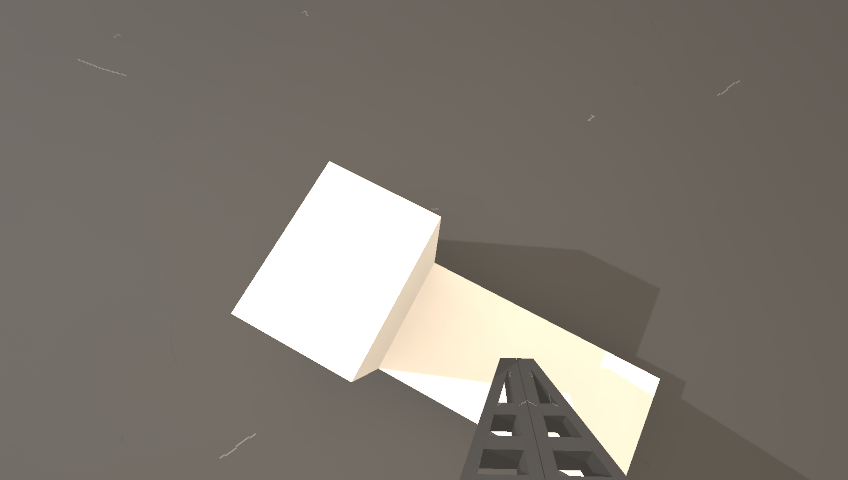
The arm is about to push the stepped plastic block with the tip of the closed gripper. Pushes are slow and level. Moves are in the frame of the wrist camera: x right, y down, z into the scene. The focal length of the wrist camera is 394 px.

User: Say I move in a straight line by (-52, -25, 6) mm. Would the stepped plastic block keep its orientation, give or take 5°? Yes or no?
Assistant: Yes

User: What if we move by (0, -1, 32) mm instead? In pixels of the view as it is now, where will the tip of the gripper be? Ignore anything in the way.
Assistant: (495, 334)

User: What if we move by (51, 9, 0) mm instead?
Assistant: (691, 396)

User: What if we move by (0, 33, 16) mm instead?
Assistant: (503, 449)

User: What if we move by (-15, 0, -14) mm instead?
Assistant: (466, 381)

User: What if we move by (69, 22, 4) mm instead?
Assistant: (744, 433)

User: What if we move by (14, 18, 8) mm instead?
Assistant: (553, 413)

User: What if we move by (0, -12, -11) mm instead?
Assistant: (525, 331)
